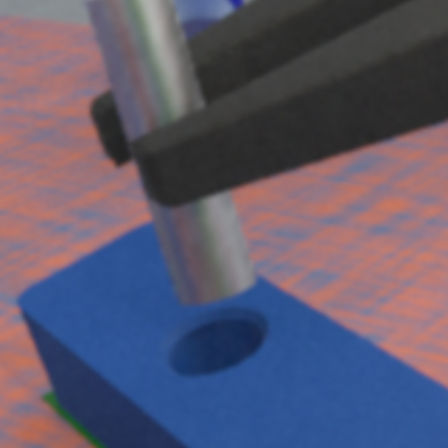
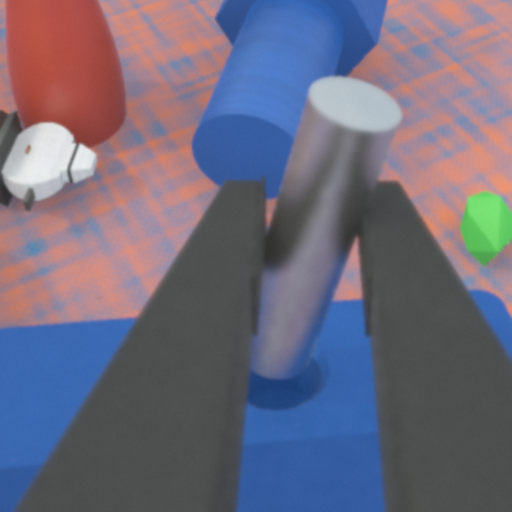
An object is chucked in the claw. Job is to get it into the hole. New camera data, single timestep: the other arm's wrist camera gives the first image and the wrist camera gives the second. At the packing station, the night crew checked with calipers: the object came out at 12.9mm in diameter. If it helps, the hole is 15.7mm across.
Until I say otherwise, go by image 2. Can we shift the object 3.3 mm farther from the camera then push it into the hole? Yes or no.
No. Swing the object's back end 13.8 degrees left and 6.6 degrees farther from the camera, pivoting on its leading end. Then make that move, and slide it straight in.
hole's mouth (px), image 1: (212, 340)
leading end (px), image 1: (216, 289)
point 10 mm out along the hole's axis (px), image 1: (194, 289)
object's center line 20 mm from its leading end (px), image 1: (180, 169)
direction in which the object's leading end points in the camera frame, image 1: [0.30, 0.93, 0.19]
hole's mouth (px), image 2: (276, 369)
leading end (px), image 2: (273, 347)
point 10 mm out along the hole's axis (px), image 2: (275, 325)
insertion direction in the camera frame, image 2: [0.01, 0.89, 0.45]
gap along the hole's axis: 8.3 mm
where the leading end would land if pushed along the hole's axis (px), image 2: (274, 383)
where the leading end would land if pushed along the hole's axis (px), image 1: (231, 332)
